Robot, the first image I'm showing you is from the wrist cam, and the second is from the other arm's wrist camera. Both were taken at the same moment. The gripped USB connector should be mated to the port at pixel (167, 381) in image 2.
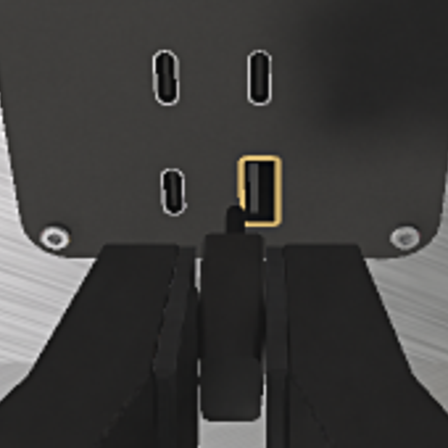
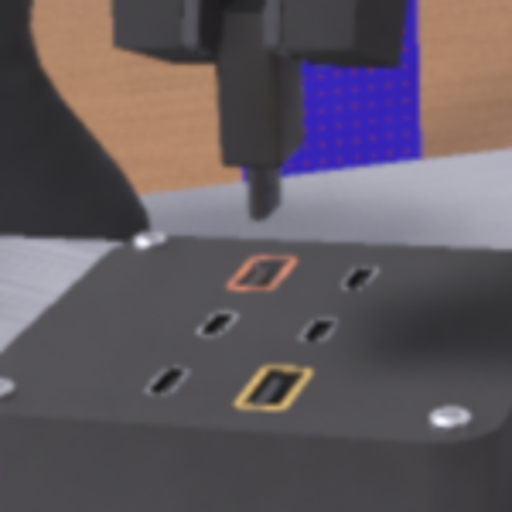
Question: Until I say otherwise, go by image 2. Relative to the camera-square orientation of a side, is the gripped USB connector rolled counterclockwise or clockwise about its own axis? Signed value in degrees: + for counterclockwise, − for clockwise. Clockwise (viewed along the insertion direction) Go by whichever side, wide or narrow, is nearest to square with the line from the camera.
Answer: -16
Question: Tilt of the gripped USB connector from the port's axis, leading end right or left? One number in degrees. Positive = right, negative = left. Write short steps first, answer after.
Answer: Leading end at (265, 211)
20 mm back along its center line: (258, 48)
If it were straight, that would be at (258, 48)
The difference has a component of 0.0 px right
At about 8.55 px/mm, that's 0.0 / 8.55 = 0.0 mm
Its tail end leans asin(0.0 / 20) = 0° that way
Answer: 0
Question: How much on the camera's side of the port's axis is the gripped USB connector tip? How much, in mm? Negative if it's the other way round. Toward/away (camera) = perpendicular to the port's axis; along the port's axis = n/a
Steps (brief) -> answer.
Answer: Image 2: leading end at (265, 211), port at (167, 381)
Image 1: leading end at (236, 228), port at (173, 191)
Let g be the gap along the axis, d the offset away from image 2's camera, and s the offset to the right in image 2
s ≈ 12.8 mm
In image 2 it looks 19.7 mm out along the axis: 0.94 g + 0.35 d - 0.01 s = 19.7
In image 1 it looks 3.7 mm out along the axis: 0.65 g - 0.68 d - 0.34 s = 3.7
Solving: g = 18.8 mm, d = 6.1 mm
Answer: -6.1
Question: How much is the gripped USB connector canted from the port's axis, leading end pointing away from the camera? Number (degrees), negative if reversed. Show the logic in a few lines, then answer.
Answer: Leading end at (265, 211)
20 mm back along its center line: (258, 48)
If it were straight, that would be at (258, 48)
The difference has a component of 0.0 px away from the camera
At about 1.97 px/mm, that's 0.0 / 1.97 = 0.0 mm
Its tail end leans asin(0.0 / 20) = 0° that way
Answer: 0
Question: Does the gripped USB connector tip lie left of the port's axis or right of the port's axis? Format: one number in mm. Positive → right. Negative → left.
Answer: 12.8
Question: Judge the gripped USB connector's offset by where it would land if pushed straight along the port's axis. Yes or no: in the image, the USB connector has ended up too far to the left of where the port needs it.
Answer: No
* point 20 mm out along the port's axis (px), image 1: (160, 288)
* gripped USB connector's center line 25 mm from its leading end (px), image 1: (230, 388)
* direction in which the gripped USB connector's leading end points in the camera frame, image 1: [0.00, -0.50, 0.87]
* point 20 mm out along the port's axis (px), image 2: (158, 222)
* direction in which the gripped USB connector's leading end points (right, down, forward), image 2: [0.07, 0.93, 0.35]
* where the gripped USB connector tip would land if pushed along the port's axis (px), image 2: (271, 358)
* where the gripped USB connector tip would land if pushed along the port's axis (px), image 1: (239, 141)
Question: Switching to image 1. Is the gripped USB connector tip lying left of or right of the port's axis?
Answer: right
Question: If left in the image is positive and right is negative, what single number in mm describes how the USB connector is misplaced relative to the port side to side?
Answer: -9.3 mm
